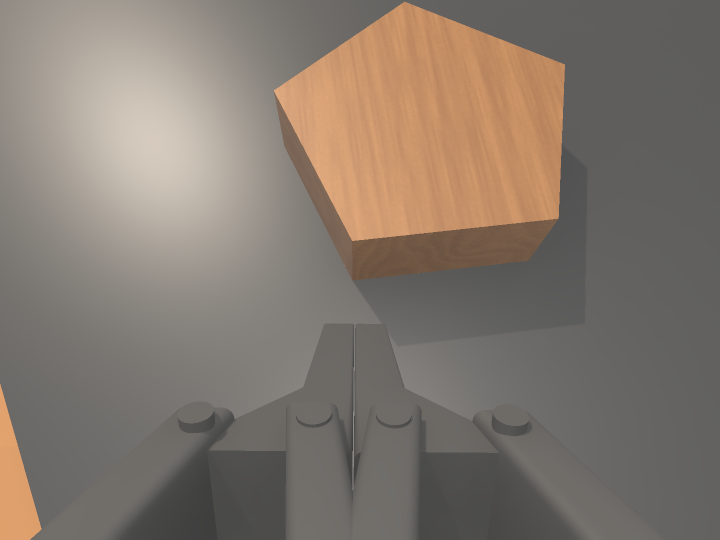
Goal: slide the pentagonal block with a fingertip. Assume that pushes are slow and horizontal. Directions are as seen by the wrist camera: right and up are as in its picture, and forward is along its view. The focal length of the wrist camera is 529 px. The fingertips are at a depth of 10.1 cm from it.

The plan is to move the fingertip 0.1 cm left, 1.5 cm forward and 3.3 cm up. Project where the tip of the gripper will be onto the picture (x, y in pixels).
(350, 201)

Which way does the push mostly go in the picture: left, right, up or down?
up

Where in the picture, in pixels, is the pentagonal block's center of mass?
(424, 143)

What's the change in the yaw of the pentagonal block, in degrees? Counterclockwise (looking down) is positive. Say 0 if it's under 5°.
-14

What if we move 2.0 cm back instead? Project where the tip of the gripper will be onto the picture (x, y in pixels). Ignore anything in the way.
(352, 387)

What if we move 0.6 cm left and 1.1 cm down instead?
(324, 422)

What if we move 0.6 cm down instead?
(354, 395)

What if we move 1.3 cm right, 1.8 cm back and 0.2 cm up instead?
(438, 374)

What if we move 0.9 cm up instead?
(354, 317)
